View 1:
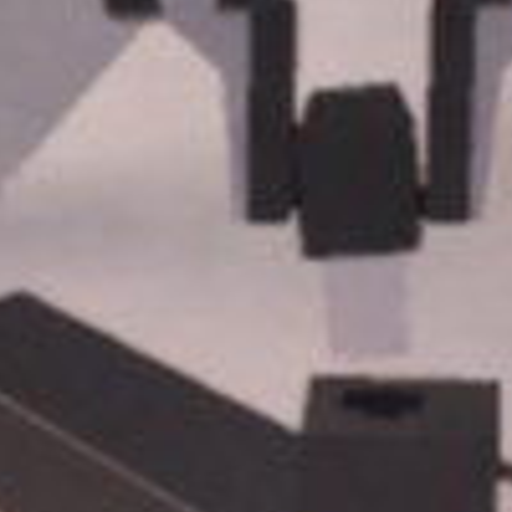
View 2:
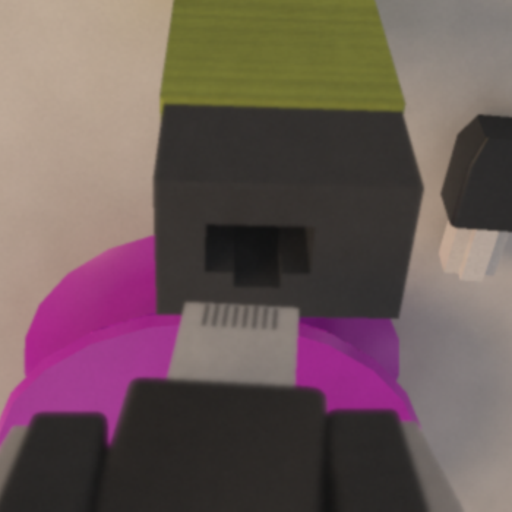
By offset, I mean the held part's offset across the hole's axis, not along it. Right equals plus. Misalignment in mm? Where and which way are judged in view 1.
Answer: -2.0 mm
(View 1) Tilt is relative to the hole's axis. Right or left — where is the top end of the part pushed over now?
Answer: It is pushed over to the left.
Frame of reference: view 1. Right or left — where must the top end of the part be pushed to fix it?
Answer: It must be pushed to the right.
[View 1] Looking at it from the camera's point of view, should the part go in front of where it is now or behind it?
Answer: behind
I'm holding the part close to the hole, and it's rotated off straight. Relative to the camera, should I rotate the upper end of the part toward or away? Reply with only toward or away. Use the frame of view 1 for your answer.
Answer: toward
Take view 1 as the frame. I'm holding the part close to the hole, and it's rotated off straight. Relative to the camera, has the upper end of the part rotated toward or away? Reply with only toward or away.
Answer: away
